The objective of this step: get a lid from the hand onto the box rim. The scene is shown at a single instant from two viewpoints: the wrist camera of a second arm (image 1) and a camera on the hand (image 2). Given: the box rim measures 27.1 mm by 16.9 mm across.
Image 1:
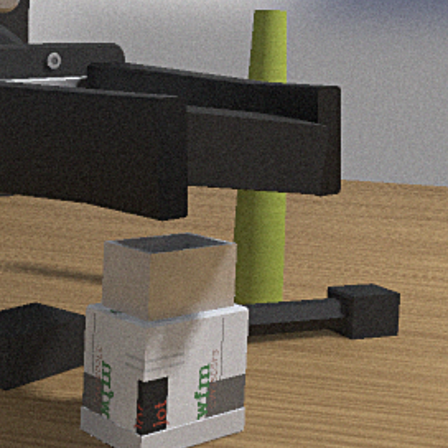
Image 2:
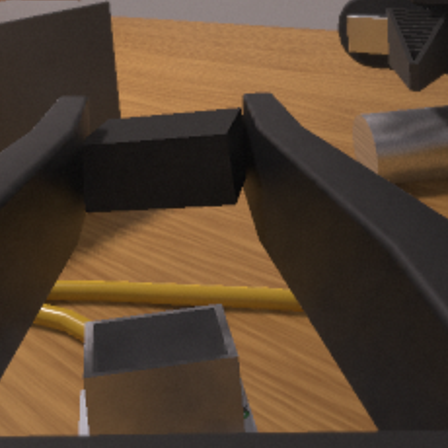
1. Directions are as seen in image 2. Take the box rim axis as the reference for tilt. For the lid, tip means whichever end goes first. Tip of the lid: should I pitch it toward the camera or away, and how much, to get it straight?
Away, 4°

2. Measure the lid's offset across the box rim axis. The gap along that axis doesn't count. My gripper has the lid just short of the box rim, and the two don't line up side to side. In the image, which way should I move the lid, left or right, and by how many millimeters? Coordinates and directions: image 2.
Left, 5.6 mm

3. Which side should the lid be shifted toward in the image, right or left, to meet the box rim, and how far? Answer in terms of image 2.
Left, 5.6 mm

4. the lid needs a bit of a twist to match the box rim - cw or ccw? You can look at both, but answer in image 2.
ccw

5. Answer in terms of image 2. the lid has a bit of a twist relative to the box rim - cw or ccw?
cw

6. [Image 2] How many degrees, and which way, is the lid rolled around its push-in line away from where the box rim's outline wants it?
19° clockwise.

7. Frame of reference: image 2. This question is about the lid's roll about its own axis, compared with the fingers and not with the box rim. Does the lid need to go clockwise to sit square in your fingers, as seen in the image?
No

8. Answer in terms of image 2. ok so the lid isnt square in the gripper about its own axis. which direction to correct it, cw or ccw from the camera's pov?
ccw

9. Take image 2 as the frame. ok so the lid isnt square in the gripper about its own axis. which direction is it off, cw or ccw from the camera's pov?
cw

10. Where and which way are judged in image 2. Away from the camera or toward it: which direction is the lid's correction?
Toward the camera.

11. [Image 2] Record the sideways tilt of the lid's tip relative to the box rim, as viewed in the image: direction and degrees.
Right, 3°

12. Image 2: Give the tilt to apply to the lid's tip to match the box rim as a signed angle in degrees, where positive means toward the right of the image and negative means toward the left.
-3°
